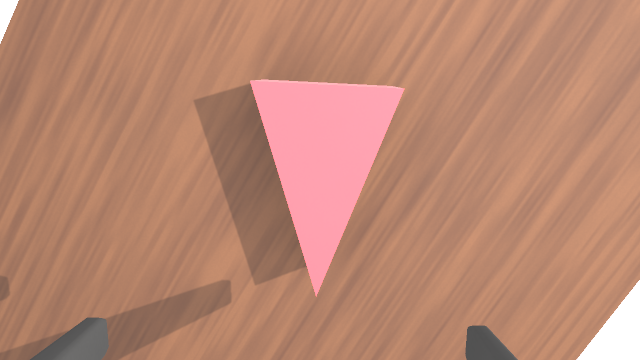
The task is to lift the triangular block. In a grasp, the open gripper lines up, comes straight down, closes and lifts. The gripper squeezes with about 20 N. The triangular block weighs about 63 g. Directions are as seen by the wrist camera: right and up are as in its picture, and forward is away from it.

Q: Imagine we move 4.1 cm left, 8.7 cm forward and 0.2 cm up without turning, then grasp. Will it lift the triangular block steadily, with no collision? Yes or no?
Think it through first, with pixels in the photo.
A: Open fingertips: (99, 264) and (306, 268)
Their height above the table: 1.1 cm
Way in: a finger hits the triangular block at (312, 282).
Answer: No
